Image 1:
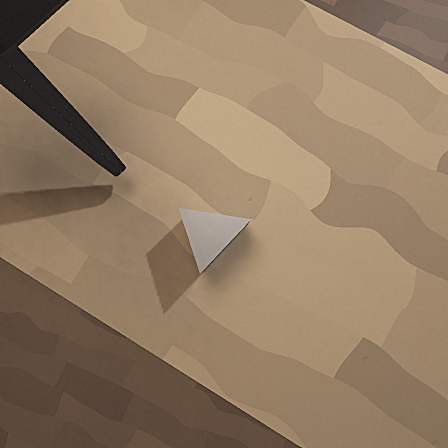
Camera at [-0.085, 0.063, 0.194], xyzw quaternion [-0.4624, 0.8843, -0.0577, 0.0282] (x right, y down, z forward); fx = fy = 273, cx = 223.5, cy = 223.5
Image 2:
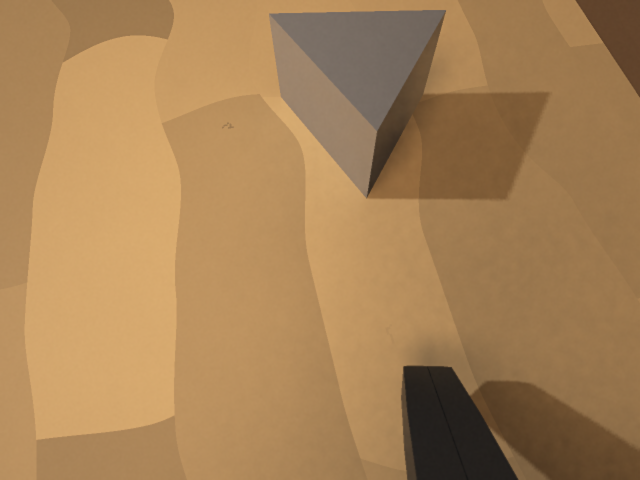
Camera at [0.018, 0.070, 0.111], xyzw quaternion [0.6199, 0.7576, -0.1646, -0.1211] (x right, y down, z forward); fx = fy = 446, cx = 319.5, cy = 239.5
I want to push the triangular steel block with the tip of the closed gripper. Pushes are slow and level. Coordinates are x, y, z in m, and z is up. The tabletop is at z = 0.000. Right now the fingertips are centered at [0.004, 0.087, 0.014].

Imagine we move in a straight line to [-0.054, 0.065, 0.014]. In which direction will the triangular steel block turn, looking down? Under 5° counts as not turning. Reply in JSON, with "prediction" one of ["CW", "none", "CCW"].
{"prediction": "none"}

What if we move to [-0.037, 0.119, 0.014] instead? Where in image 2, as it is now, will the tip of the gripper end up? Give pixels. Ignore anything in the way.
[583, 231]
